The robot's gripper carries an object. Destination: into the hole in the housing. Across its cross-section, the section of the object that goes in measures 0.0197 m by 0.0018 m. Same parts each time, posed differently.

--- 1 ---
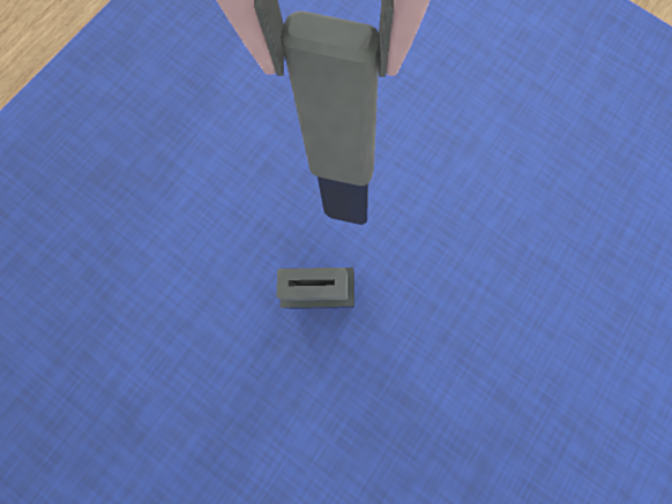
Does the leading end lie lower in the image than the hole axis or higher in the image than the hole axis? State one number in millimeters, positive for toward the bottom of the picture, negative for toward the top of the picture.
-27.6

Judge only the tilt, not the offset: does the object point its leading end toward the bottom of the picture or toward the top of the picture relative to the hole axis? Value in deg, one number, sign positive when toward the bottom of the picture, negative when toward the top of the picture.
+8
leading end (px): (346, 220)
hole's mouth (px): (311, 282)
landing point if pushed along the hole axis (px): (346, 221)
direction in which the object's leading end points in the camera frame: [-0.06, 0.45, 0.89]

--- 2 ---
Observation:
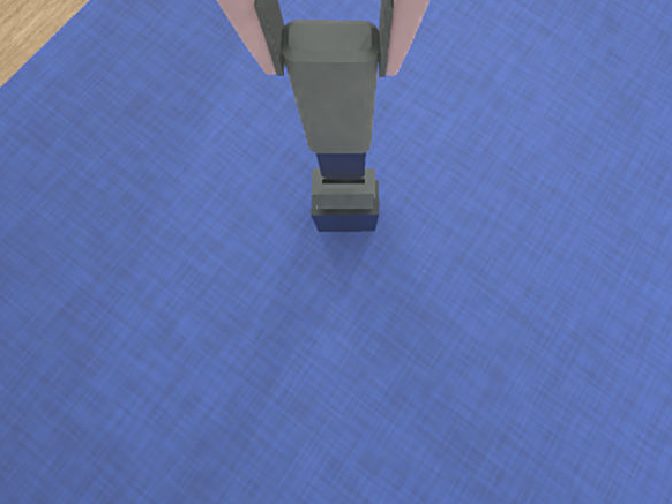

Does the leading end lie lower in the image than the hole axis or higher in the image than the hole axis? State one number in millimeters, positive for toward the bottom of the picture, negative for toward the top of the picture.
0.0

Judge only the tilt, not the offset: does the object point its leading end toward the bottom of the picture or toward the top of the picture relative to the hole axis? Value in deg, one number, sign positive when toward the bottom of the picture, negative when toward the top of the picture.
0
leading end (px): (343, 178)
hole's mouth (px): (343, 181)
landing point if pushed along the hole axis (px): (343, 181)
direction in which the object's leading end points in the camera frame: [-0.08, 0.32, 0.94]

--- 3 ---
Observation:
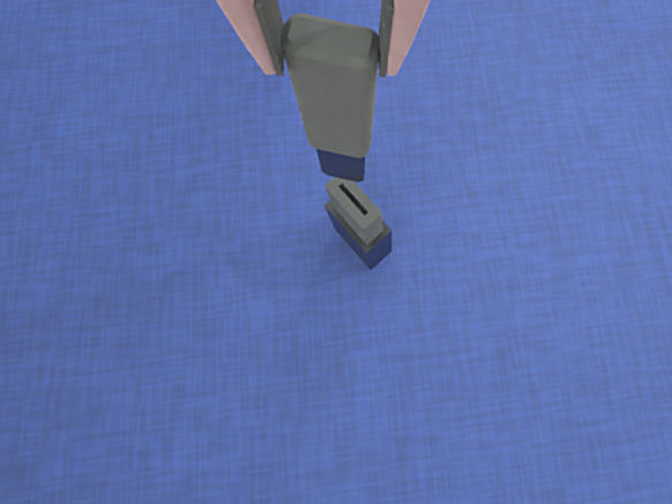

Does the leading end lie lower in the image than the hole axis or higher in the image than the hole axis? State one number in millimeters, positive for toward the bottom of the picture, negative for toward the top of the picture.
-4.4

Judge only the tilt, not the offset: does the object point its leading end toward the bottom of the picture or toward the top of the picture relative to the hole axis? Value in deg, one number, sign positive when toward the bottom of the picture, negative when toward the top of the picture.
-4
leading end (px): (343, 178)
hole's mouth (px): (353, 199)
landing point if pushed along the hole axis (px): (346, 190)
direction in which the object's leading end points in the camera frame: [-0.08, 0.32, 0.94]

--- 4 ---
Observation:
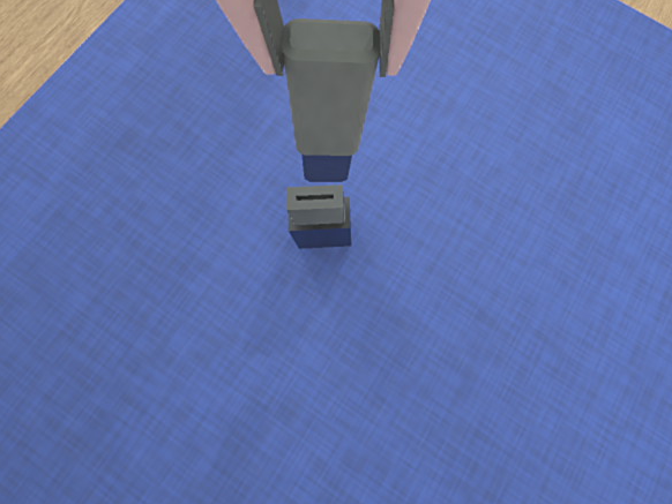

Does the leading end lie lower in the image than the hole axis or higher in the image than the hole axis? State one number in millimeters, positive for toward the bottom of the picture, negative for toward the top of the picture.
+2.7

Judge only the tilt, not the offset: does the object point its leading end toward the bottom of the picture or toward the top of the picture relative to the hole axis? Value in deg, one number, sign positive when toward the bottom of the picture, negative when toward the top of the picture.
-2
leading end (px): (325, 181)
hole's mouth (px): (314, 197)
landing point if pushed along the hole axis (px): (329, 202)
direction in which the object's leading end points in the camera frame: [-0.13, 0.33, 0.94]

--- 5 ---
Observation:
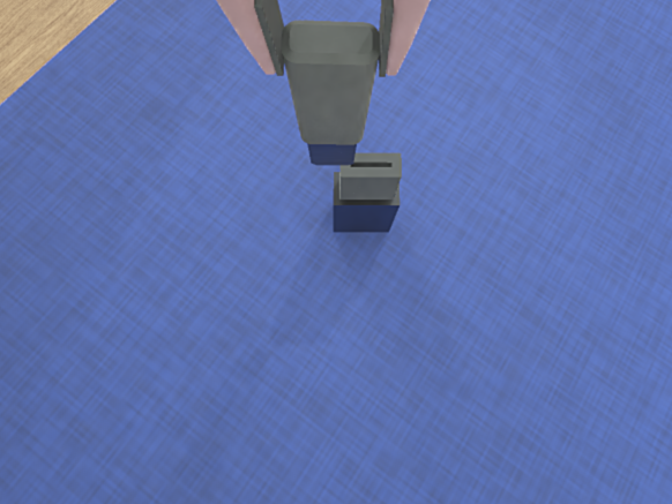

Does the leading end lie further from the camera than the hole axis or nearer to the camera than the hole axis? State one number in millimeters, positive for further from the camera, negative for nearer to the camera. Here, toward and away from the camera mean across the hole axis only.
-5.2

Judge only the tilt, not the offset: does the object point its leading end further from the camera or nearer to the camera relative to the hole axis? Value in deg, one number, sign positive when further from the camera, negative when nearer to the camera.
+7
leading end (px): (332, 164)
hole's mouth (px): (371, 164)
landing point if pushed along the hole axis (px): (332, 171)
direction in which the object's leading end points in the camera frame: [-0.11, 0.28, 0.95]

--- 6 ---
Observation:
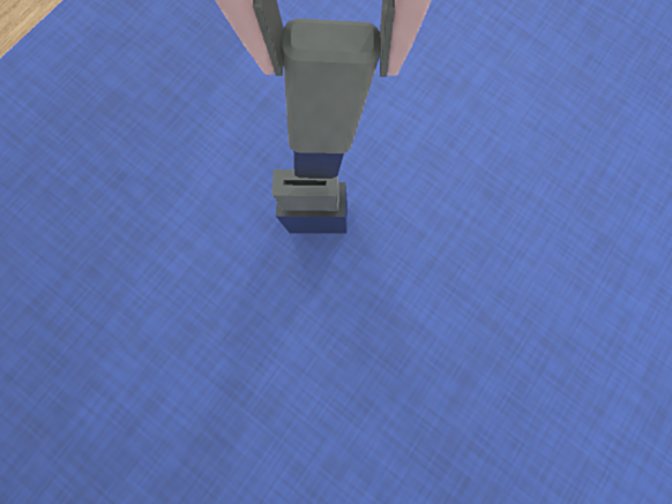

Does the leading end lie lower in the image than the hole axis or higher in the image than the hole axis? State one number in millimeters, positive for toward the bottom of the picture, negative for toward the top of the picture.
-1.3

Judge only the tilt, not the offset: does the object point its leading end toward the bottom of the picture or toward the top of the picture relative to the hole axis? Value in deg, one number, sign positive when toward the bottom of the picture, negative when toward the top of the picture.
0
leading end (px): (315, 177)
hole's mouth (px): (304, 182)
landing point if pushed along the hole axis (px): (316, 180)
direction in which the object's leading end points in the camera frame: [-0.16, 0.32, 0.93]

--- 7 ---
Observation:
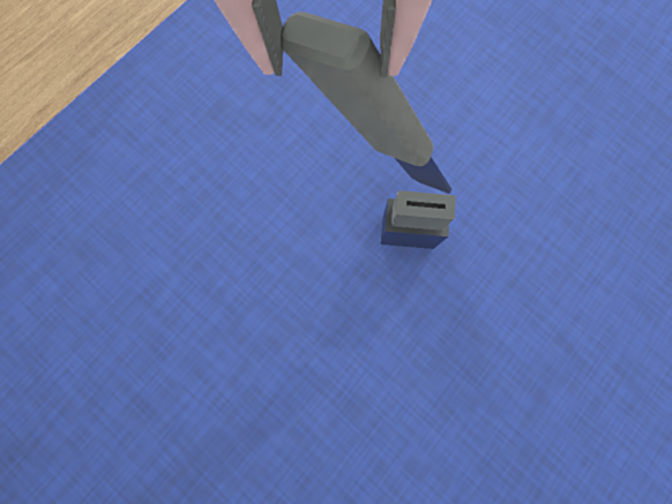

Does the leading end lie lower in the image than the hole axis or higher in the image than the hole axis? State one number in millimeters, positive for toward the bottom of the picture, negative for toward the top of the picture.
-2.2

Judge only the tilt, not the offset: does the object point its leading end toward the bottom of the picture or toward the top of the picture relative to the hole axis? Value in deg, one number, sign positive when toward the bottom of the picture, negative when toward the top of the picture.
+2
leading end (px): (434, 187)
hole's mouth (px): (426, 204)
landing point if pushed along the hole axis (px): (426, 200)
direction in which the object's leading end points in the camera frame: [0.22, 0.35, 0.91]

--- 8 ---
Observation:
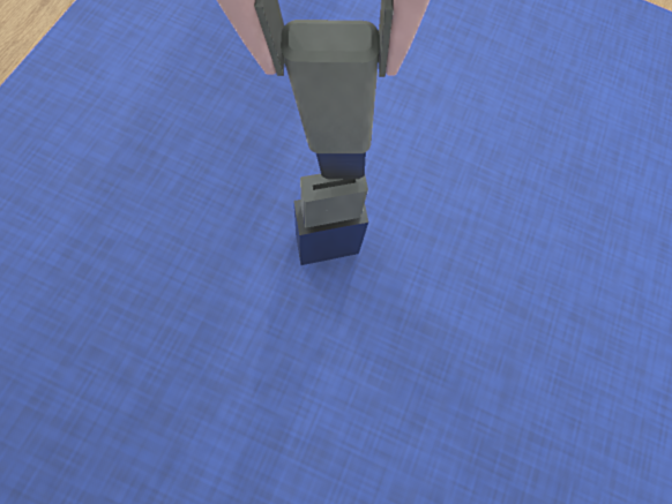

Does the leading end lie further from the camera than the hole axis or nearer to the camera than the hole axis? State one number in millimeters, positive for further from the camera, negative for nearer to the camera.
+2.9

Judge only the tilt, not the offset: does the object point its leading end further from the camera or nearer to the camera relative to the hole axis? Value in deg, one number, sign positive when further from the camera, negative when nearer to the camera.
+9
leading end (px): (343, 178)
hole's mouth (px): (334, 183)
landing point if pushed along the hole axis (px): (343, 179)
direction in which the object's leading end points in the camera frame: [-0.08, 0.32, 0.94]
